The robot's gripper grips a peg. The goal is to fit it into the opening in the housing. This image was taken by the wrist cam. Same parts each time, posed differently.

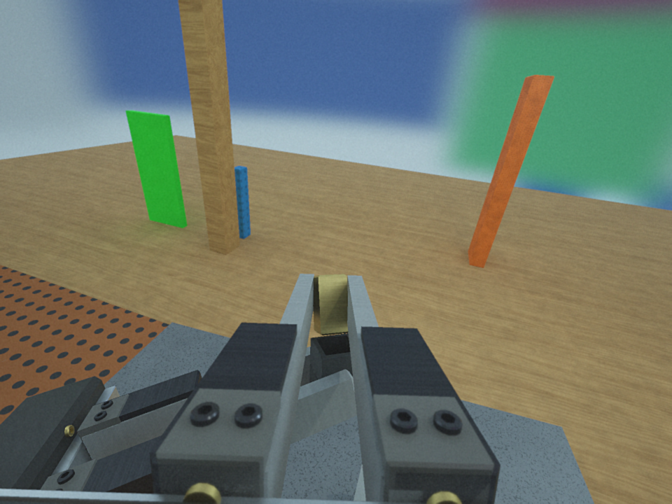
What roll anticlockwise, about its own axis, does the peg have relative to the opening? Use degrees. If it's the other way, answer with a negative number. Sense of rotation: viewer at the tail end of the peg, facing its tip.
-2

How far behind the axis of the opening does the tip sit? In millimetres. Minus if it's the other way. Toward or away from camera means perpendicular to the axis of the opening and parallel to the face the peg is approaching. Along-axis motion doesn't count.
4.6

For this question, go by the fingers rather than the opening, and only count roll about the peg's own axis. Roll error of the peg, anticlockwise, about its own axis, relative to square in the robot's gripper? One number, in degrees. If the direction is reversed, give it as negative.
16
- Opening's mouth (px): (336, 344)
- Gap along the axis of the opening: 4.3 mm

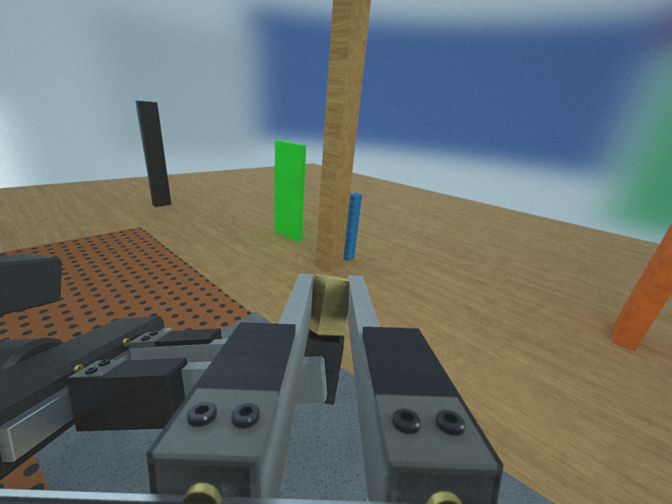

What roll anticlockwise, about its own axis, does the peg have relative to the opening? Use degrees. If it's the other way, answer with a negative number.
29

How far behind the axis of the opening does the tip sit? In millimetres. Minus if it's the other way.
-4.5

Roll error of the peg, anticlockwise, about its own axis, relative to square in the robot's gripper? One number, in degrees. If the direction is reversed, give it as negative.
27
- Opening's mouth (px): (324, 334)
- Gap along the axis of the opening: 2.6 mm

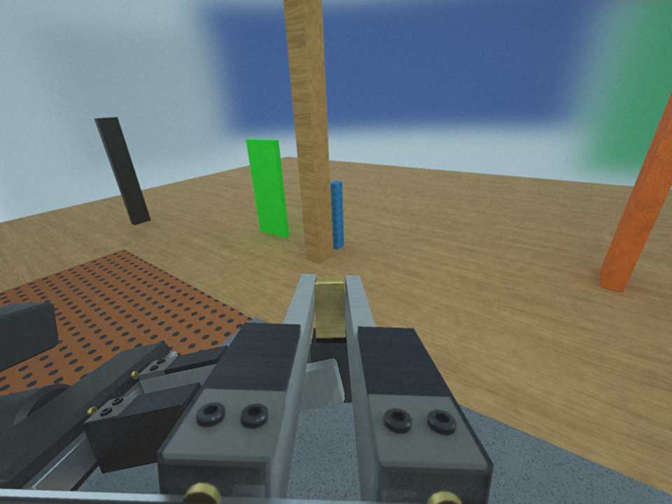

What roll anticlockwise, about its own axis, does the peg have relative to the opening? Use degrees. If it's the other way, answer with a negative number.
0

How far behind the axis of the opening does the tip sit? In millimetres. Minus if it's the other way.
-2.9

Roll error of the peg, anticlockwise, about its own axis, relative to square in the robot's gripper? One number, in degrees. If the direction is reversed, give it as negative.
0
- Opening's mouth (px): (332, 335)
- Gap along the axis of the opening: 2.4 mm
